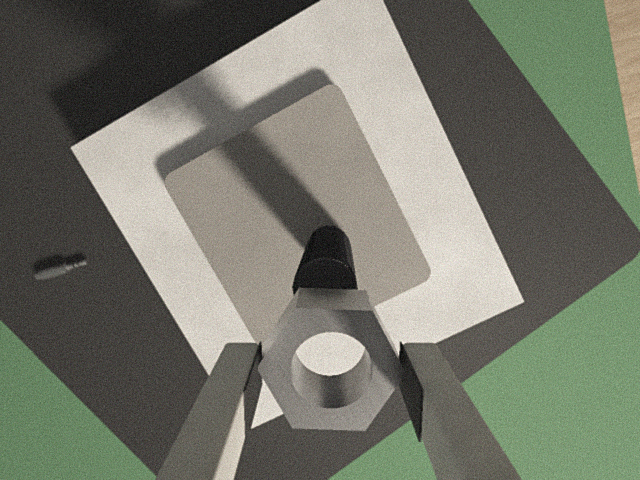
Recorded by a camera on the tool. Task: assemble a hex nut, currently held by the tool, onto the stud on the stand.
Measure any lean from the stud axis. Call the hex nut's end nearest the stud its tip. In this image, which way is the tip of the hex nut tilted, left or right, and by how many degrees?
Left, 2 degrees
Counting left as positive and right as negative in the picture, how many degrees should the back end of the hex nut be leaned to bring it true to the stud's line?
2°
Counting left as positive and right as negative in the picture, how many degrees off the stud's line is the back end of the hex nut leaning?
-2°
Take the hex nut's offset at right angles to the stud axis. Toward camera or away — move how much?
15.7 mm toward the camera.
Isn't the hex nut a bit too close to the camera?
No
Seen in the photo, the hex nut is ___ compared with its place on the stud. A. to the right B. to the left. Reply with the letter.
A
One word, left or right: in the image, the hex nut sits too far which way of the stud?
right
